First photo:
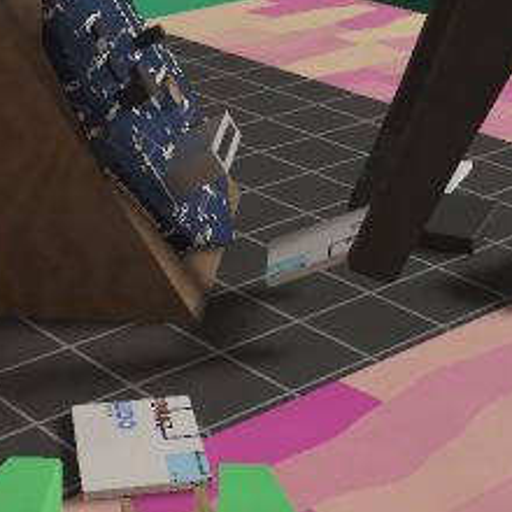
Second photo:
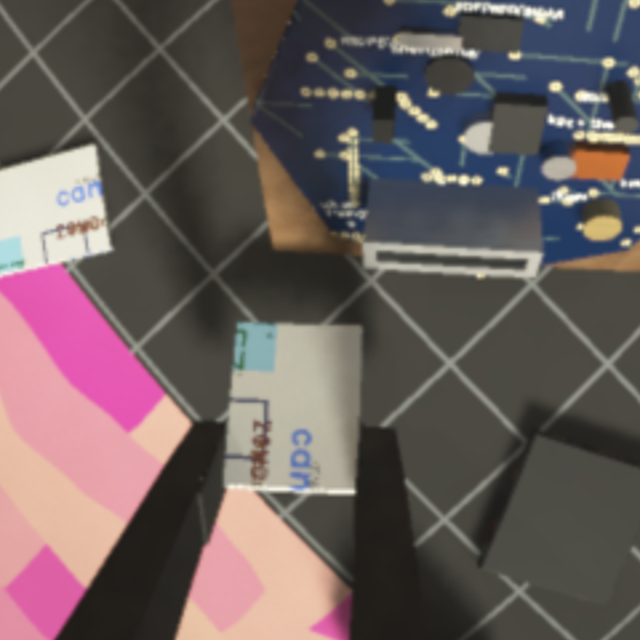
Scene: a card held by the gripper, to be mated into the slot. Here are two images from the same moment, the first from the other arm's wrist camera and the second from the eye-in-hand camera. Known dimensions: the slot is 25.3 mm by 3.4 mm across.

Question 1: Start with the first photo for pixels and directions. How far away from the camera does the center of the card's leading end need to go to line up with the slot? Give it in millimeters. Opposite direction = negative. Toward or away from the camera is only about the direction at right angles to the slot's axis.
19.7
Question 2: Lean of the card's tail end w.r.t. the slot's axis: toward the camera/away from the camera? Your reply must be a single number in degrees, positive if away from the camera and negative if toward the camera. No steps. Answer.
5
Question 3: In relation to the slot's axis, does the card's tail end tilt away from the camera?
yes
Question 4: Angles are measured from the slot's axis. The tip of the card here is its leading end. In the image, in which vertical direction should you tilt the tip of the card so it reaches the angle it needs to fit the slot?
Down
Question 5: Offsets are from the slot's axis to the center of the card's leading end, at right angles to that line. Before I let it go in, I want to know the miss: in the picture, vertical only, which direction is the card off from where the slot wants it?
Down
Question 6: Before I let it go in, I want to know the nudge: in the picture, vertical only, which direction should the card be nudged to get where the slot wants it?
Up
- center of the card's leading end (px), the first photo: (268,263)
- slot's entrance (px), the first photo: (226,141)
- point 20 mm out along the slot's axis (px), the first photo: (297,103)
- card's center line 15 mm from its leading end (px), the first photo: (329,242)
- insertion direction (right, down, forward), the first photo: [-0.86, 0.42, 0.29]
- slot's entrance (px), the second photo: (451,260)
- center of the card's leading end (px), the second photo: (299,325)
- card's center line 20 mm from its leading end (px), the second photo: (293,426)
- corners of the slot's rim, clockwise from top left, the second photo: (375,250), (528,259), (525,270), (375,261)
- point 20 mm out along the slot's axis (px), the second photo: (449,369)
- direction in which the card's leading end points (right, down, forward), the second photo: [0.01, -0.85, 0.52]
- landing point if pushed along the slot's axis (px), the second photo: (300,321)
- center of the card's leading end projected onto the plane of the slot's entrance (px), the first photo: (265,265)
